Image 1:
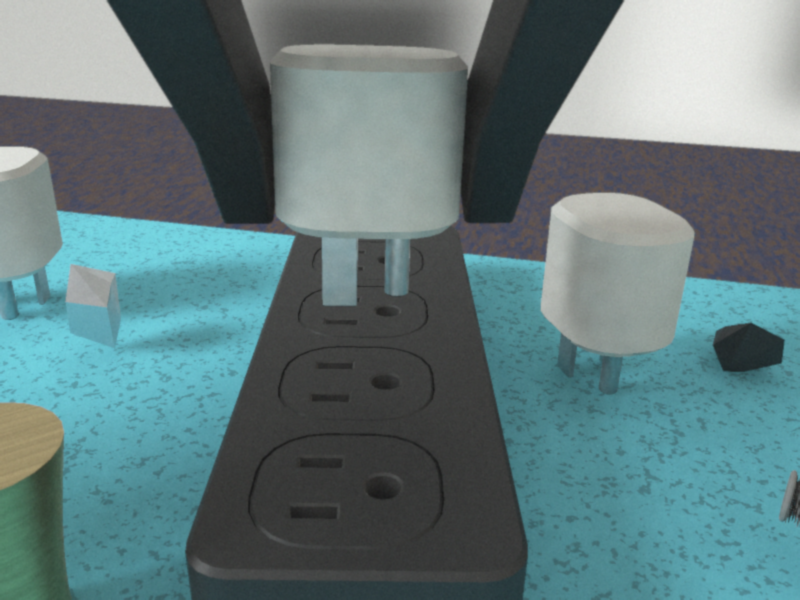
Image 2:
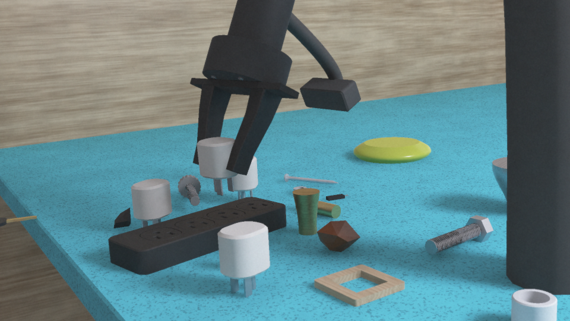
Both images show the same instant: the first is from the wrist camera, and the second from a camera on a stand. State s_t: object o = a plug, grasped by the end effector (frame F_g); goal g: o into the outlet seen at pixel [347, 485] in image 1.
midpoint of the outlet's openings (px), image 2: [254, 205]
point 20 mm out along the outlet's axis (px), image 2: [253, 183]
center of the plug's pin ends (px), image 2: [221, 192]
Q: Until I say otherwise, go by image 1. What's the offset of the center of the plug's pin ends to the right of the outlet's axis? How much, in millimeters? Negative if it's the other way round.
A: 3.6
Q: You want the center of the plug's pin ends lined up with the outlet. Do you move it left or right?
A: left
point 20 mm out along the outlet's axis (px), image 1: [346, 382]
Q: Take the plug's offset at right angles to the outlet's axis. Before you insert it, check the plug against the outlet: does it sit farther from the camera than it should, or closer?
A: Farther
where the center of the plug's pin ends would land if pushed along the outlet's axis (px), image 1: [366, 377]
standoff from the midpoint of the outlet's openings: 19.4 mm
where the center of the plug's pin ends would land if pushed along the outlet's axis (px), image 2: [223, 214]
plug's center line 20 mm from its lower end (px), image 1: [367, 194]
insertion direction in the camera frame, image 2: [0.05, 0.98, 0.21]
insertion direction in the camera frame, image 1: [-0.02, 0.91, 0.42]
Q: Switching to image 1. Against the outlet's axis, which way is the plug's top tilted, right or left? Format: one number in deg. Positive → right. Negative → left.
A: 1
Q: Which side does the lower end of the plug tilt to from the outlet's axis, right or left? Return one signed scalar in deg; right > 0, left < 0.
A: -1
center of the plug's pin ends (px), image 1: [366, 293]
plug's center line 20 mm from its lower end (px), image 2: [219, 169]
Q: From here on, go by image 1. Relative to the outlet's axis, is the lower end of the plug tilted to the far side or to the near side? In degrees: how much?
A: 2 degrees to the near side
